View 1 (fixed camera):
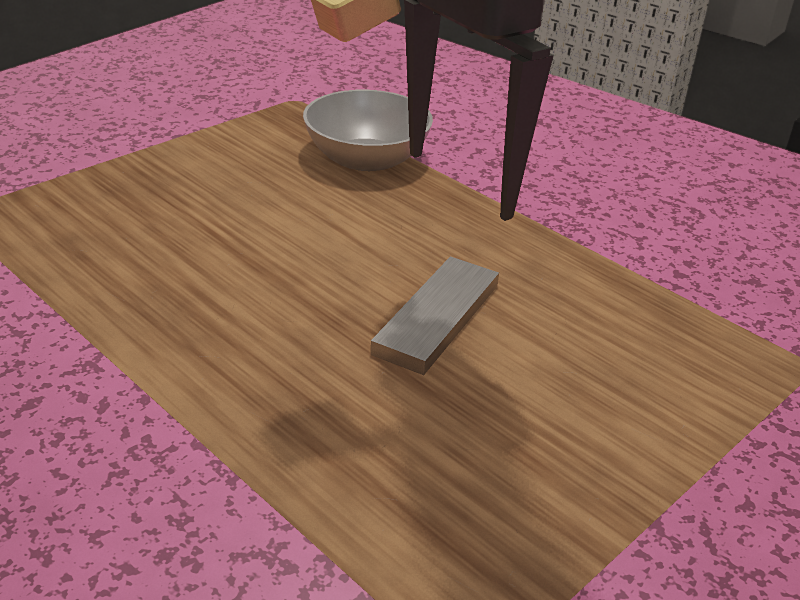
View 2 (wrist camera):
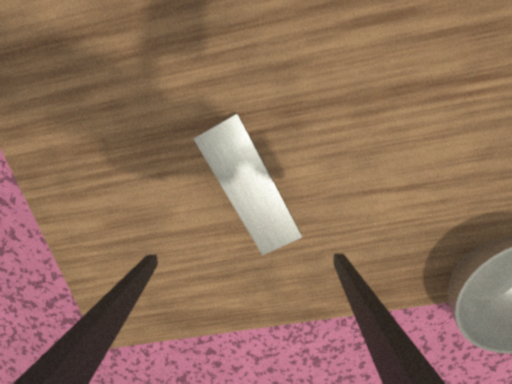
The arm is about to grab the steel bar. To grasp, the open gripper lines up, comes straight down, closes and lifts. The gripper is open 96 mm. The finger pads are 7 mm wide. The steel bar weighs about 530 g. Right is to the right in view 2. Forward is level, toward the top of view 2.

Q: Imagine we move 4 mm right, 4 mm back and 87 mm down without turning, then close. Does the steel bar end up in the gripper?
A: No

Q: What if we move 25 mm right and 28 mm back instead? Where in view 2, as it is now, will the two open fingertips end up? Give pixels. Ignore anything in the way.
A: (205, 301) and (372, 301)

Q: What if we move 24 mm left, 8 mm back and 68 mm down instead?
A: (161, 221) and (279, 220)

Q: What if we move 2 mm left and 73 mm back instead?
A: (167, 359) and (319, 359)

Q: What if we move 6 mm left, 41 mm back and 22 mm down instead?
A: (168, 293) and (310, 293)
